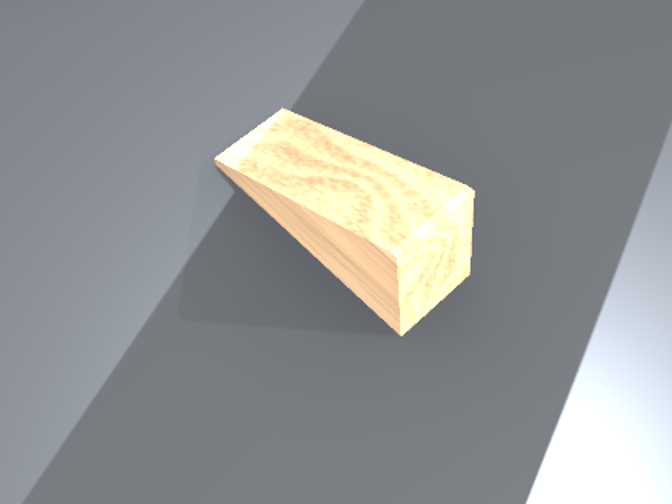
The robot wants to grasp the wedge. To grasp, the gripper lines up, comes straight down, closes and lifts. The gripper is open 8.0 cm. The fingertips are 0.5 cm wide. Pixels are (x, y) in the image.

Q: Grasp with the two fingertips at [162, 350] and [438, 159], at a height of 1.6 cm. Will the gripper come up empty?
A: No
